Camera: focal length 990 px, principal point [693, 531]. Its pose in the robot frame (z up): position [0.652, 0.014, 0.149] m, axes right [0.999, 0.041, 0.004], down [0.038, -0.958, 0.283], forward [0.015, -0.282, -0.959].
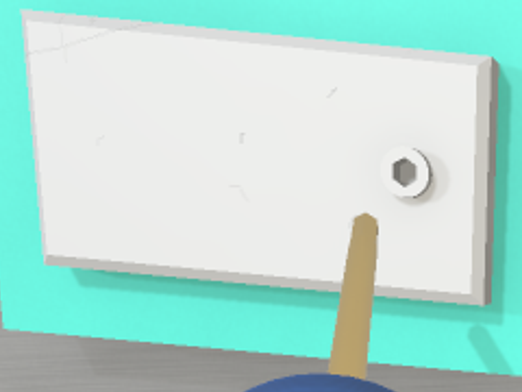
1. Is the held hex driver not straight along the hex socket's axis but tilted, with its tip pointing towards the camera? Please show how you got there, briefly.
Tip at [366, 224]
30 mm back along its center line: [355, 308]
If it were straight, that would be at [275, 220]
The difference has a component of 74.9 px towards the camera
At about 9.57 px/mm, that's 74.9 / 9.57 = 7.8 mm
Its rear end leans asin(7.8 / 30) = 15° that way, so its tip points away from the camera
So: no

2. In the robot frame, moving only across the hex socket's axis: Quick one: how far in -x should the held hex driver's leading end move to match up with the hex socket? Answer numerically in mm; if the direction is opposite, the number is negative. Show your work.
Move down in the image ≈ -7.7 mm, along [-0.09, -1.00, 0.00]
Move away from the camera ≈ 0.4 mm, along [-1.00, 0.09, 0.00]
x: -7.7 × -0.09 + 0.4 × -1.0 = 0.3 mm
So: -0.3

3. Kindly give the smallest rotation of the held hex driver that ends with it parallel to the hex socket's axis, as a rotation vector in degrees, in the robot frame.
[-17, -14, 0]

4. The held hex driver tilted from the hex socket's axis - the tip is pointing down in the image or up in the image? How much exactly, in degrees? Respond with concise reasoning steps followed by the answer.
Tip at [366, 224]
30 mm back along its center line: [355, 308]
If it were straight, that would be at [275, 220]
The difference has a component of 77.7 px down in the image
At about 9.68 px/mm, that's 77.7 / 9.68 = 8.0 mm
Its rear end leans asin(8.0 / 30) = 15° that way, so its tip points up in the image
So: up, 15 degrees

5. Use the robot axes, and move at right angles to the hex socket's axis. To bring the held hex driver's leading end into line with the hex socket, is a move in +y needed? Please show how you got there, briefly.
Move down in the image ≈ -7.7 mm, along [-0.09, -1.00, 0.00]
Move away from the camera ≈ 0.4 mm, along [-1.00, 0.09, 0.00]
y: -7.7 × -1.0 + 0.4 × 0.09 = 7.7 mm
So: yes

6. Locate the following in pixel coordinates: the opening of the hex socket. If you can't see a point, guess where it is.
[404, 172]

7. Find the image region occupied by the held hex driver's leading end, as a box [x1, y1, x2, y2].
[354, 212, 378, 237]

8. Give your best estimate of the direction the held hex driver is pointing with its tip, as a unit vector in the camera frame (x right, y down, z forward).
[-0.23, -0.55, 0.80]

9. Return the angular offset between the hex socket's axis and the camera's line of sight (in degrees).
16 degrees

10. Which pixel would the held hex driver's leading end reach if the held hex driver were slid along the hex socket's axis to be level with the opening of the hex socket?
[404, 226]
